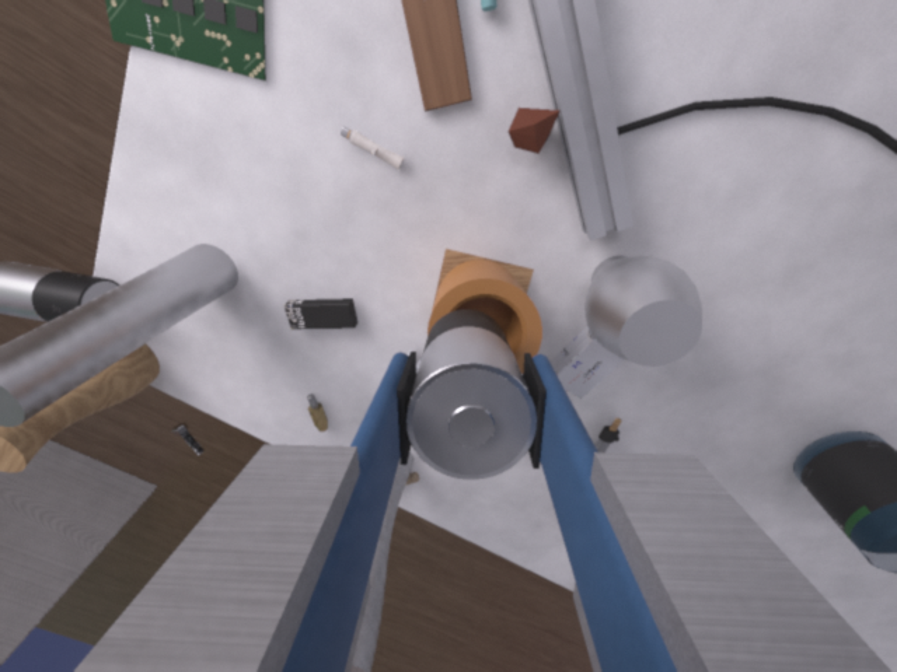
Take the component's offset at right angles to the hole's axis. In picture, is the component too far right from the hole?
No
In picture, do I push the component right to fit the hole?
Yes
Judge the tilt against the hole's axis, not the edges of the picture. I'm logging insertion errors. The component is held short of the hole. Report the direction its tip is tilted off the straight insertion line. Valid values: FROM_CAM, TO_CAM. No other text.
FROM_CAM
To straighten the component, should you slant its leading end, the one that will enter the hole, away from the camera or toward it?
toward
